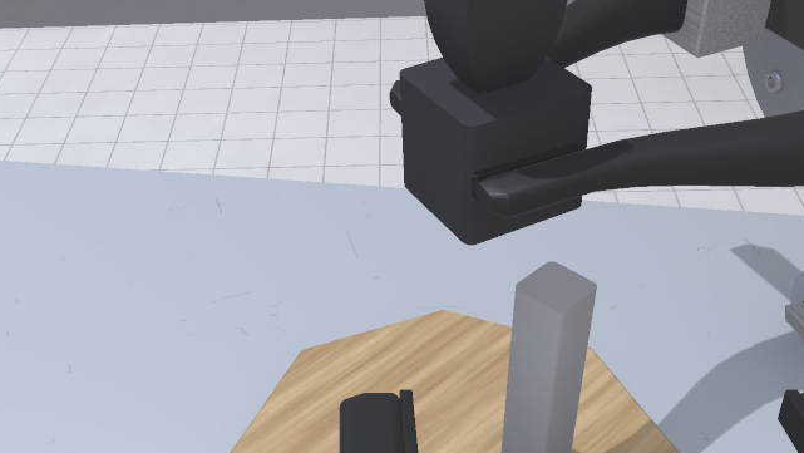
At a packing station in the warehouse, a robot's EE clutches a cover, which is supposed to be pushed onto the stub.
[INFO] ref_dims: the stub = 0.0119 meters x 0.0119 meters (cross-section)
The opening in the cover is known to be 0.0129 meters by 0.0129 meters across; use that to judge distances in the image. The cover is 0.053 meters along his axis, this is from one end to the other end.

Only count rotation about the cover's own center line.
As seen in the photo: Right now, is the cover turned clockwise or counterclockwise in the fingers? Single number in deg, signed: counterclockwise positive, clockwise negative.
3
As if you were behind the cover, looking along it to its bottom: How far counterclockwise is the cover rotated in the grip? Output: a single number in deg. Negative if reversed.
3
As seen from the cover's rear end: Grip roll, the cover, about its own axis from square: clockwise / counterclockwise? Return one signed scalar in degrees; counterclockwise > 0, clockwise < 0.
3
